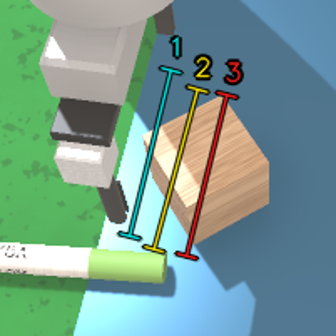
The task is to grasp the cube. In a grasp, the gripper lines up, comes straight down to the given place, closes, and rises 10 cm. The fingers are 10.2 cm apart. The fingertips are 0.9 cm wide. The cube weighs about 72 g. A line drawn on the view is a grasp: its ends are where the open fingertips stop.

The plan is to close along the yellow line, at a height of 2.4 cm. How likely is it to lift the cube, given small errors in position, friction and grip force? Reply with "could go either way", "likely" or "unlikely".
unlikely
